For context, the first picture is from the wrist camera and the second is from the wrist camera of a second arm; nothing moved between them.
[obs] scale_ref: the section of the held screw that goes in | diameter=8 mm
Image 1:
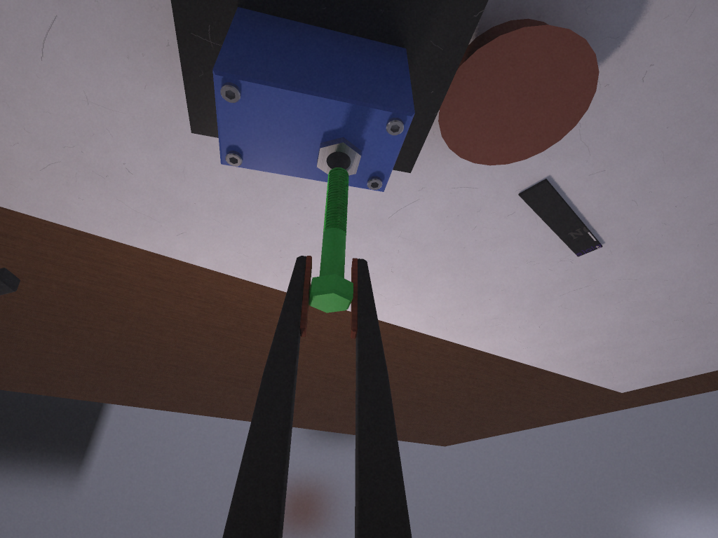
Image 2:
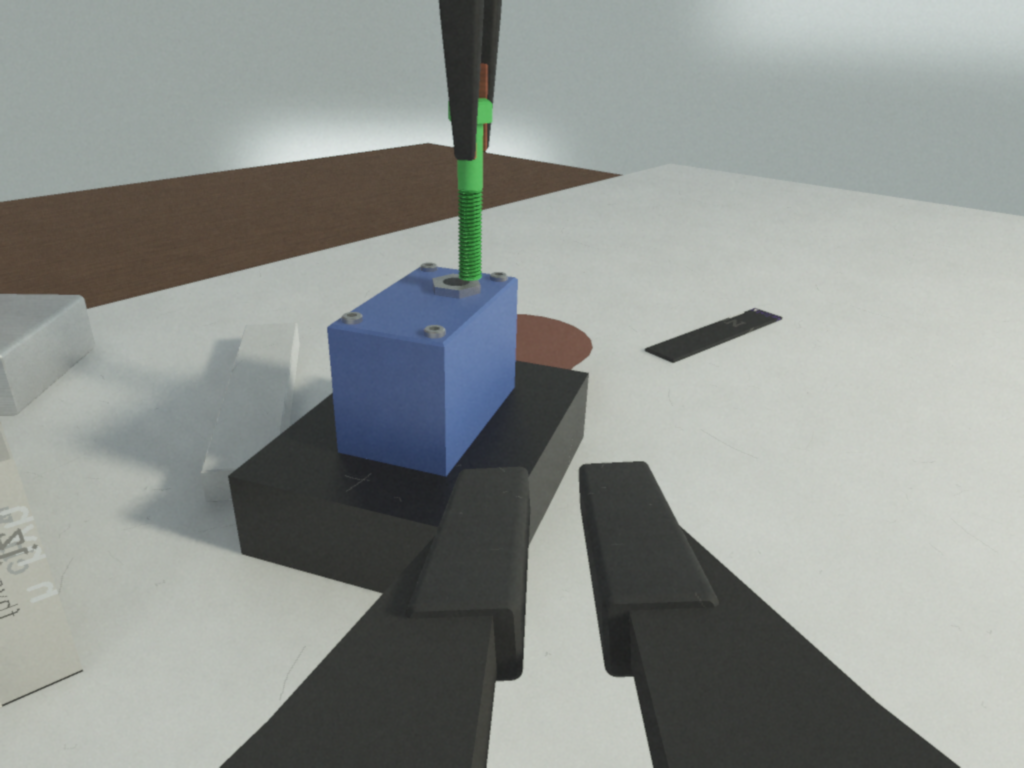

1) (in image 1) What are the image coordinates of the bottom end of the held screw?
[338, 174]
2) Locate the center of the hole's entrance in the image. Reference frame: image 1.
[338, 161]
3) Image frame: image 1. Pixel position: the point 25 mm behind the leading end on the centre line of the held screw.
[335, 224]
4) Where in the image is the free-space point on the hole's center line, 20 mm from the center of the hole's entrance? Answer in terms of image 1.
[336, 200]
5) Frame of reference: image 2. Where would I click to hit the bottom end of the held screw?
[470, 277]
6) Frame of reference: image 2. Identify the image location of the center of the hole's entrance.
[456, 281]
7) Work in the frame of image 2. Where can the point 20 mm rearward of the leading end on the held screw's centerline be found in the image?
[470, 218]
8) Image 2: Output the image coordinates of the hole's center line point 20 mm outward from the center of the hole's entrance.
[455, 222]
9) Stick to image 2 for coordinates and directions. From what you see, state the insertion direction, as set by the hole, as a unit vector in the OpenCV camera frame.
[-0.03, 0.89, 0.45]
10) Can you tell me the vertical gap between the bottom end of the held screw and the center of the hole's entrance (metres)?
0.0019
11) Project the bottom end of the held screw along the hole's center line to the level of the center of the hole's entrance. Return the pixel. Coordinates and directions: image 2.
[470, 282]
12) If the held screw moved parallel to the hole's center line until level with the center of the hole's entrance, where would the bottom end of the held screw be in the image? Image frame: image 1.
[338, 171]
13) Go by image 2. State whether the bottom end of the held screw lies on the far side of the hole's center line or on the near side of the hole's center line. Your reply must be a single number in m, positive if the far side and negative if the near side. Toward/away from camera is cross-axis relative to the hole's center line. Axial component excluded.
-0.0009
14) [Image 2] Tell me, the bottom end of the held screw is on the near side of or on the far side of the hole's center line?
Near side
